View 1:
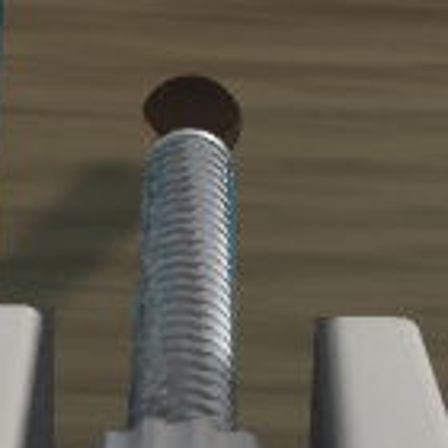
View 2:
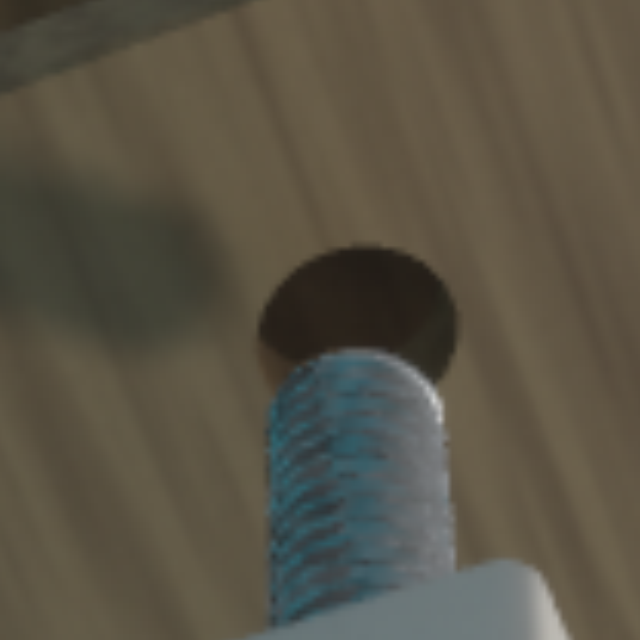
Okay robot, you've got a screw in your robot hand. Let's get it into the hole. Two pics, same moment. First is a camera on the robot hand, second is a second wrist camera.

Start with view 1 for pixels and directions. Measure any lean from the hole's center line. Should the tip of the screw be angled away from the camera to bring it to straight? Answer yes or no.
yes
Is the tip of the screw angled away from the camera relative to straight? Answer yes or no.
no
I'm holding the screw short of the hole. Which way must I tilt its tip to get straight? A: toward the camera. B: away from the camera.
B
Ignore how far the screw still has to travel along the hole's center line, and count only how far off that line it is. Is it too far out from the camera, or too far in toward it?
Too far out from the camera, 1.1 mm.
